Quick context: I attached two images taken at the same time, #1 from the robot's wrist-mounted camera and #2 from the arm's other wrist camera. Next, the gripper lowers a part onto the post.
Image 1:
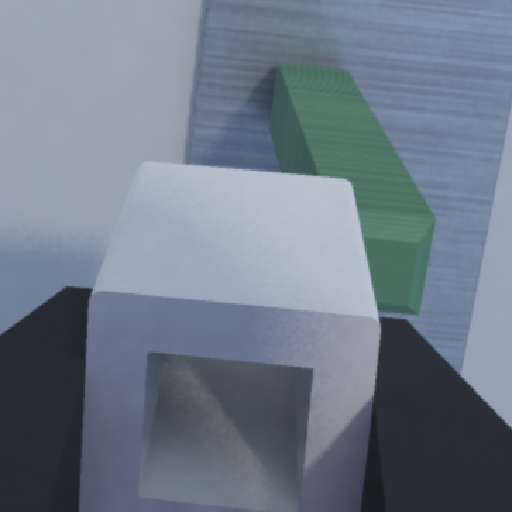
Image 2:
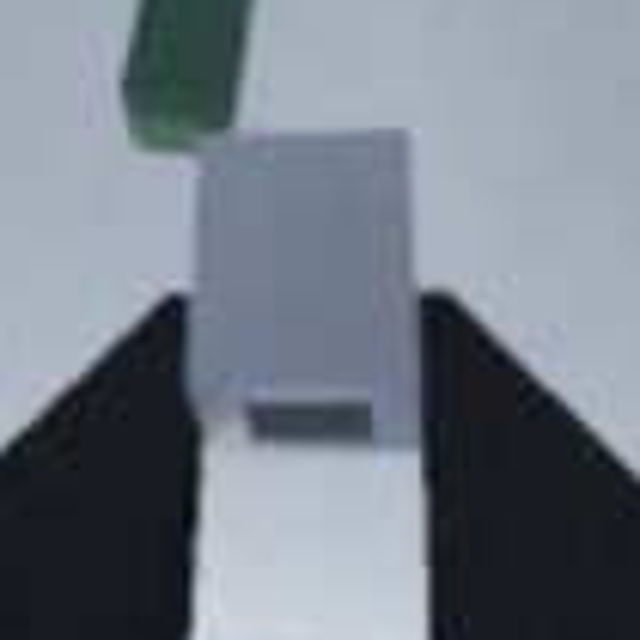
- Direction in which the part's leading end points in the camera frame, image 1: [0.08, -0.20, 0.98]
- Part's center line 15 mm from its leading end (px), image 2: [309, 342]
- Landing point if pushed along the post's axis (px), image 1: [235, 253]
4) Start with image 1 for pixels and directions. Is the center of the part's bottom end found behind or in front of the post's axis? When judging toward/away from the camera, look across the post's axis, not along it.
In front
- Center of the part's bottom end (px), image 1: [237, 267]
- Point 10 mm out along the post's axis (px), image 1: [405, 334]
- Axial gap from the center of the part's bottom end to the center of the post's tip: 2.6 mm
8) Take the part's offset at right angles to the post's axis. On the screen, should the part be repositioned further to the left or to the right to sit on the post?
It should be repositioned further to the right.
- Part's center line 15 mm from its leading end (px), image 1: [229, 370]
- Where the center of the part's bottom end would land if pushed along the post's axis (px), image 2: [313, 153]
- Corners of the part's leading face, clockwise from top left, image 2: [197, 131], [410, 126], [411, 222], [222, 226]
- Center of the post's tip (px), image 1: [379, 271]
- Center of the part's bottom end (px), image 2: [310, 180]
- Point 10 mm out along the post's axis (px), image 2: [154, 240]
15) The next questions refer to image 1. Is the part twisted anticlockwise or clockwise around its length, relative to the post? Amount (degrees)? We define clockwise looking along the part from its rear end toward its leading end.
Anticlockwise, 3°
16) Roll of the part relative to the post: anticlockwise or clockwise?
Anticlockwise
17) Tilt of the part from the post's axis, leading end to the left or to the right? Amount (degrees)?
Right, 5°
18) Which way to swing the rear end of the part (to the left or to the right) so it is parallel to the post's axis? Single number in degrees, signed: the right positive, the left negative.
5
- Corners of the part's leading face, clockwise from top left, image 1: [138, 159], [353, 178], [333, 373], [127, 352]
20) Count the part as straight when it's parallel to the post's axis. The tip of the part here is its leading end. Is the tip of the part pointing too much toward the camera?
No
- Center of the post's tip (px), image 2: [172, 138]
